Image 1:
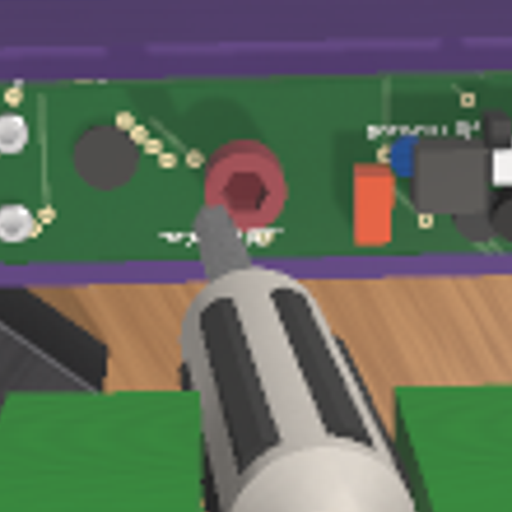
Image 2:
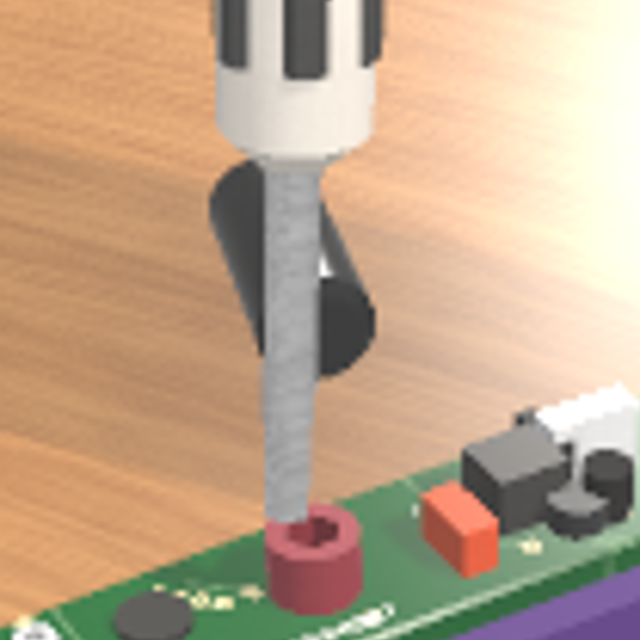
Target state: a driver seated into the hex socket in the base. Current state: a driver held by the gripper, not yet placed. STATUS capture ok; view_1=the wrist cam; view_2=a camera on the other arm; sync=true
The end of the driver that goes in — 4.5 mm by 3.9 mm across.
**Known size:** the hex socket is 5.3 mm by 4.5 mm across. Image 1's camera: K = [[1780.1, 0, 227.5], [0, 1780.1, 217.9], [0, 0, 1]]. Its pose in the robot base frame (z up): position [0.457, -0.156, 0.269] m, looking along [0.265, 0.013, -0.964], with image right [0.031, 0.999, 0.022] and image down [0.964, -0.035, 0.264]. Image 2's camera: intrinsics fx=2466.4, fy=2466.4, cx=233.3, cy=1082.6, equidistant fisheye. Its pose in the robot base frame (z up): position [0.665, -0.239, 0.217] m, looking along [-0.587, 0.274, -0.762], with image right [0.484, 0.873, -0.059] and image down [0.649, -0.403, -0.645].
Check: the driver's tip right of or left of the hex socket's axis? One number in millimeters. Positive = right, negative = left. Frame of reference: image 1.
-3.6
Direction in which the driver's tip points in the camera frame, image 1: [-0.10, -0.26, 0.96]
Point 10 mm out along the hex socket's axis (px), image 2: x=308, y=442
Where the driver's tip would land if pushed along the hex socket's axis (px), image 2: x=288, y=555
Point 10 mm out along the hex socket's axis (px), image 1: x=248, y=216
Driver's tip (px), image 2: x=286, y=512
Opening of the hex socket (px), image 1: x=245, y=192
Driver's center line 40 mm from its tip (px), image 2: x=295, y=107
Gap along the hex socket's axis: 4.9 mm
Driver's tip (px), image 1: x=213, y=223

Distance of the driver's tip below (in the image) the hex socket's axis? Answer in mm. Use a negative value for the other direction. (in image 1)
2.1

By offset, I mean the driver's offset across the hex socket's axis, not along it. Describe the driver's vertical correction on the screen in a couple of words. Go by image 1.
Move it up
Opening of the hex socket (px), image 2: x=312, y=531
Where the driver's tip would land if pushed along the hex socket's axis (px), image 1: x=212, y=211

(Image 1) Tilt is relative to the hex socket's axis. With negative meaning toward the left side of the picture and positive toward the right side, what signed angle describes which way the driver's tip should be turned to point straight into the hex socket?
+4°

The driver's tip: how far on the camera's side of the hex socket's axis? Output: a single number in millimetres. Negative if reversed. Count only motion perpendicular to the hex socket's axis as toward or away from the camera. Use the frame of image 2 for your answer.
3.5
